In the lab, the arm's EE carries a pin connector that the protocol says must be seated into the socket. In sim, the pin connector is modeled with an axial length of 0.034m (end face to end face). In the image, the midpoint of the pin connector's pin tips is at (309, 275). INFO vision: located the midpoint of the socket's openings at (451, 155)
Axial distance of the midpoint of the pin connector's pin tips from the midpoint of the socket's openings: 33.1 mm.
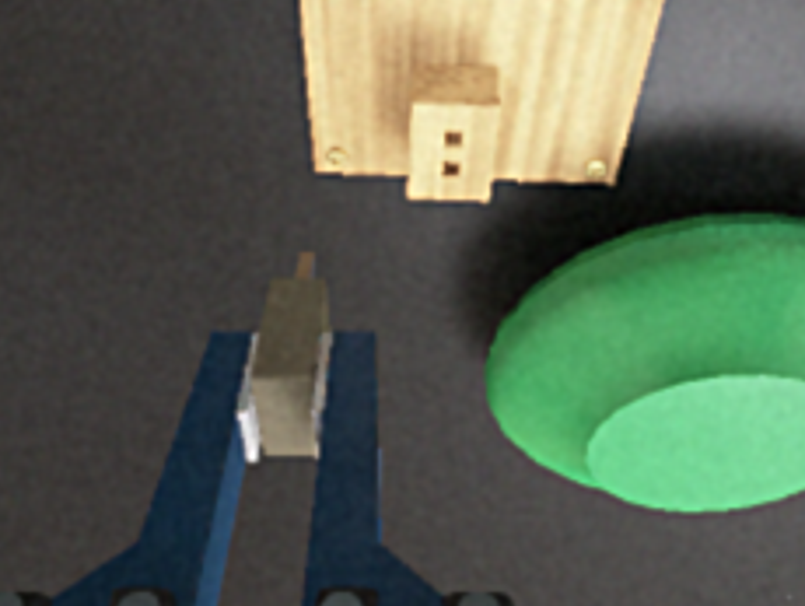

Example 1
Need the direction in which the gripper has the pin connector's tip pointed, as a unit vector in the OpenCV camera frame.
[0.00, -0.62, 0.78]
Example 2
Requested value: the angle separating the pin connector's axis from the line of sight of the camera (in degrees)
39.6
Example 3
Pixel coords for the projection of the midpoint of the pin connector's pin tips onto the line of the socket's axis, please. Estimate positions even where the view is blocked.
(451, 276)
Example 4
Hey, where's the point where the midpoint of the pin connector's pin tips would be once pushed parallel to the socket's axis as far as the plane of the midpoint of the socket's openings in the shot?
(327, 155)
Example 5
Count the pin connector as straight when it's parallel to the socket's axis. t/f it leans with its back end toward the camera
true
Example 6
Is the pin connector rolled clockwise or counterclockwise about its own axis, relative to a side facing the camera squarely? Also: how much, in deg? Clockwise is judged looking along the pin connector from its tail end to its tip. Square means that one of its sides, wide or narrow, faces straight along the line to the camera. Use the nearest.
11.3° counterclockwise
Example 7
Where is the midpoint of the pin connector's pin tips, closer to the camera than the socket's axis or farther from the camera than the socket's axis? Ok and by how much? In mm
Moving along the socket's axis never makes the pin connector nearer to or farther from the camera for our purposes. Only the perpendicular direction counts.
3 mm farther
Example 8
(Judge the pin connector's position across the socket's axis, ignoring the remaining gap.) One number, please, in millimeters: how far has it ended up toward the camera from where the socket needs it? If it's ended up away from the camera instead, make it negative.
-3 mm
